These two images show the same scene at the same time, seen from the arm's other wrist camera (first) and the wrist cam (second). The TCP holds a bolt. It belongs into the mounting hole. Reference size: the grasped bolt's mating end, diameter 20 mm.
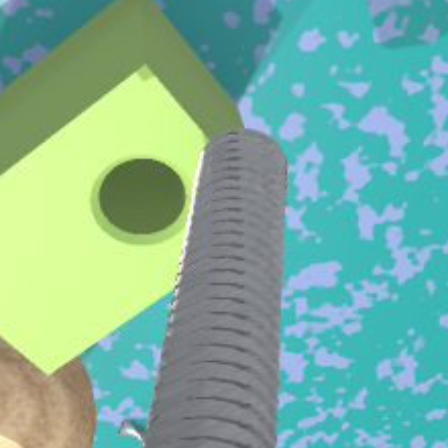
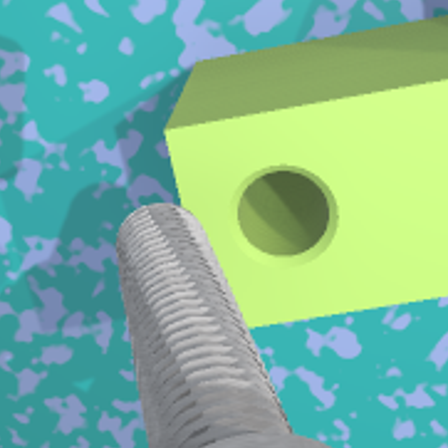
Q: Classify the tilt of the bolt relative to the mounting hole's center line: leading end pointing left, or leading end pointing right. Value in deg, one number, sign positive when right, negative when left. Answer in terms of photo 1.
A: 12.2
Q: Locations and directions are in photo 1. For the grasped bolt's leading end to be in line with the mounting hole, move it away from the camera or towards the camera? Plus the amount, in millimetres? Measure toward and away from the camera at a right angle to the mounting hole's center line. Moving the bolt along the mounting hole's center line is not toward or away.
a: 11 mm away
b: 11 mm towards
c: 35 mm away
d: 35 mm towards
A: a
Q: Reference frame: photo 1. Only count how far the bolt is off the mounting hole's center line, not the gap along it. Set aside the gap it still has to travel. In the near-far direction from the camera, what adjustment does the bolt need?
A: Move it farther from the camera.
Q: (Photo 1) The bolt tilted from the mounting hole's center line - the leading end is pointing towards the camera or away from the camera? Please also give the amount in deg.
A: towards, 6.0 deg
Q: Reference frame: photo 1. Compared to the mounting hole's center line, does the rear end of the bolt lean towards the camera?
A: no
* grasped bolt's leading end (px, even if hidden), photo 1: (243, 163)
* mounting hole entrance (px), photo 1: (142, 201)
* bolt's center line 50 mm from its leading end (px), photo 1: (224, 323)
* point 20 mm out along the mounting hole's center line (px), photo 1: (145, 245)
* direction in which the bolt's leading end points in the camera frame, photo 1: [0.06, -0.61, 0.79]
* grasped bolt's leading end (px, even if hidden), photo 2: (160, 244)
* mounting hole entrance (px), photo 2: (283, 217)
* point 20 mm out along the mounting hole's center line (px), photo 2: (282, 252)
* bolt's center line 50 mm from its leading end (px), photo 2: (191, 346)
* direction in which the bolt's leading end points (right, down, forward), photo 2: [-0.22, -0.30, 0.93]
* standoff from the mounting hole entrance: 10 mm
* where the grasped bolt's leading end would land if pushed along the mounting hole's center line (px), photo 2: (166, 227)
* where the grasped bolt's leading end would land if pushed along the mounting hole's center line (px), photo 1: (237, 144)
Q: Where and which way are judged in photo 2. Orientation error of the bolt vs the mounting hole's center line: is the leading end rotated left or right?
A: left
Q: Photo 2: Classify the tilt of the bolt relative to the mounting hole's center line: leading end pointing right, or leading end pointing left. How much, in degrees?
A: left, 12.9 deg
